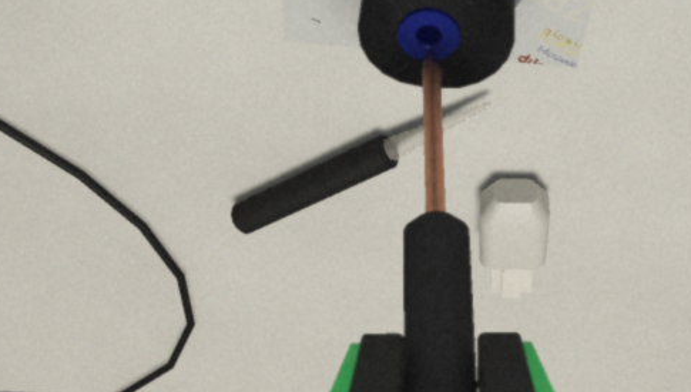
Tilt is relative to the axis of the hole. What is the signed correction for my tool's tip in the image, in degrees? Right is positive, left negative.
4°

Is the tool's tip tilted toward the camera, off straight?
Yes.

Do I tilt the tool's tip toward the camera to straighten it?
No.
